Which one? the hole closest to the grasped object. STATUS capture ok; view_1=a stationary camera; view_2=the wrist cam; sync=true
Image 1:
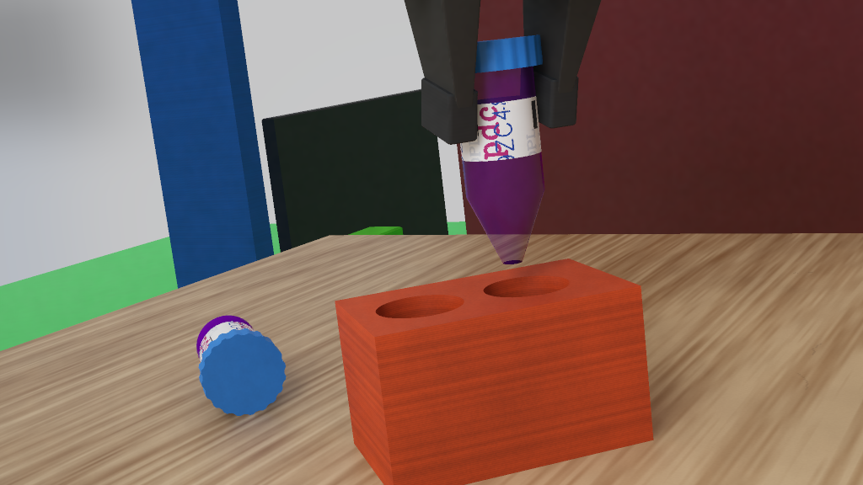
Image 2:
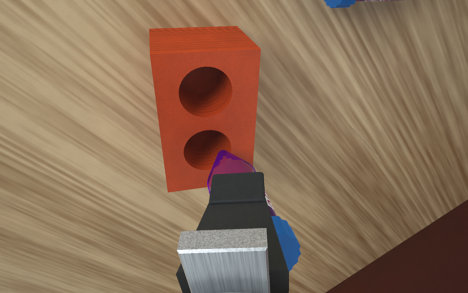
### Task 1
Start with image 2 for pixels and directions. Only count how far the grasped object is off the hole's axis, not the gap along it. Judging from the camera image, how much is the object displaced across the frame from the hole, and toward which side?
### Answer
7 mm toward the right

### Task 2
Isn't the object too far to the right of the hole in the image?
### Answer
Yes

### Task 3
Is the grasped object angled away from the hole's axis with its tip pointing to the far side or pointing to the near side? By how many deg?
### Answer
0°

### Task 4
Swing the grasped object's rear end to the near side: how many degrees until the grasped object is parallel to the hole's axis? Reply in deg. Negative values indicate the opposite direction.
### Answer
0
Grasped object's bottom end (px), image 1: (512, 262)
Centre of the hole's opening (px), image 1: (526, 286)
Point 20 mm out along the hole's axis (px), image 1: (520, 222)
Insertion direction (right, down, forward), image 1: [0.11, 0.98, 0.18]
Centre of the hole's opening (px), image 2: (207, 150)
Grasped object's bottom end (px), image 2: (223, 154)
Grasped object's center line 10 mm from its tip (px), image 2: (226, 165)
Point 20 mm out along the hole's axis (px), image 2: (214, 172)
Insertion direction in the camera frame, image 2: [-0.23, -0.54, 0.81]
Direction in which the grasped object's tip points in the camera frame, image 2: [-0.23, -0.54, 0.81]
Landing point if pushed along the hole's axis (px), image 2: (220, 147)
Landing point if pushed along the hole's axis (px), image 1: (514, 282)
